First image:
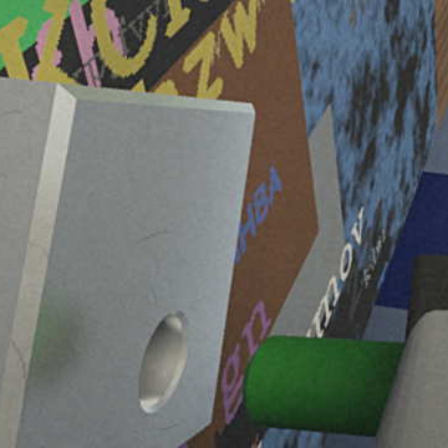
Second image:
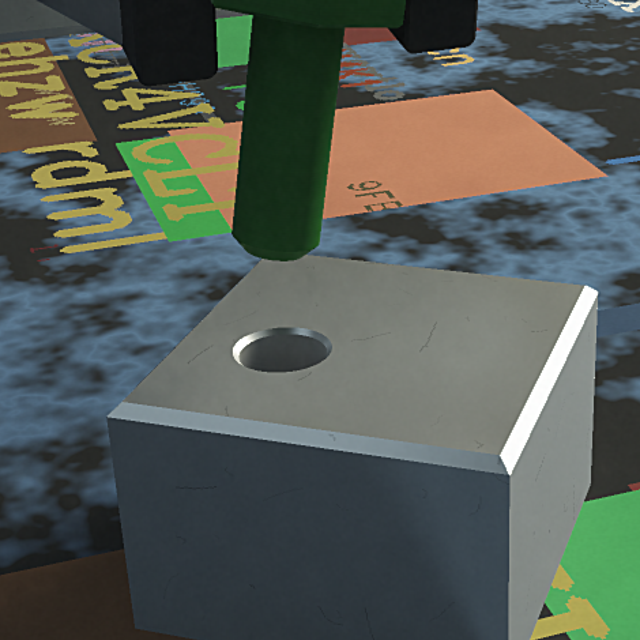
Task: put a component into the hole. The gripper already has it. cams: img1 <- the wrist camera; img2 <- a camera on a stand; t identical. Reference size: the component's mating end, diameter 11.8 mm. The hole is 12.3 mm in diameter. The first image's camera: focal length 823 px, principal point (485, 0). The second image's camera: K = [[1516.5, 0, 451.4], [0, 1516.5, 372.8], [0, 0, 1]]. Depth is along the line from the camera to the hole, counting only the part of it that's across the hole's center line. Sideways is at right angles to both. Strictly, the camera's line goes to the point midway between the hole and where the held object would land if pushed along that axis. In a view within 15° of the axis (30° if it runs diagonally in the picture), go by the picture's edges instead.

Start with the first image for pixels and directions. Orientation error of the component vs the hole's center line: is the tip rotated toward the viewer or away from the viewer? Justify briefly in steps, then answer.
If it were straight, the component would be seen about 70° from end-on
It's seen about 60° from end-on
Its tail end leans 70 - 60 = 10° toward the viewer, so its tip points away from the viewer
=> Away

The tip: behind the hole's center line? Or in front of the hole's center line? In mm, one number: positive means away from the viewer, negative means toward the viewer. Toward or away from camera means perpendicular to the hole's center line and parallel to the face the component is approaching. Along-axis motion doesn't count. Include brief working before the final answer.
The first image: tip at (257, 379), hole at (165, 360)
The second image: tip at (274, 251), hole at (282, 349)
Let g be the gap along the axis, d the offset away from the first image's camera, and s the offset downward in the first image
s ≈ 0.6 mm
In the first image it looks 12.9 mm out along the axis: 0.9 g + 0.43 d = 12.9
In the second image it looks 13.2 mm out along the axis: 0.89 g - 0.34 d + 0.3 s = 13.2
Solving: g = 14.5 mm, d = -0.3 mm
=> -0.3
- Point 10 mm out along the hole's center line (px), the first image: (230, 370)
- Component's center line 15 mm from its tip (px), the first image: (354, 386)
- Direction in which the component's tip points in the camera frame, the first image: [-0.96, 0.06, 0.27]
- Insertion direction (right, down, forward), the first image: [-0.99, -0.08, 0.14]
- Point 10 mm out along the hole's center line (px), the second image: (278, 283)
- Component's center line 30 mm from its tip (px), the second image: (298, 28)
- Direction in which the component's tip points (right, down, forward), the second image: [-0.14, 0.92, 0.36]
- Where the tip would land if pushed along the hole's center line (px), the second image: (281, 347)
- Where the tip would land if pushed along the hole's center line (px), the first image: (162, 364)

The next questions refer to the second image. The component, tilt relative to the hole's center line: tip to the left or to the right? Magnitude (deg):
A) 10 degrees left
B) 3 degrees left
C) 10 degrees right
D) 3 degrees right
A
